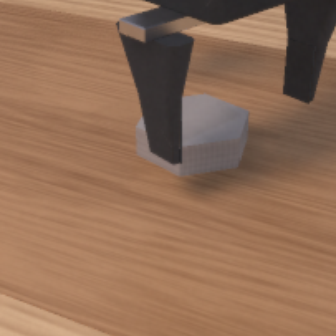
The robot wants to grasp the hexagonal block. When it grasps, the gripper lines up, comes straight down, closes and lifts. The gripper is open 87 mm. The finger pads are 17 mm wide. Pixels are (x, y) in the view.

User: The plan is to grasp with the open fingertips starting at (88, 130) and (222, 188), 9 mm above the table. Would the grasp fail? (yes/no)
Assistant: yes
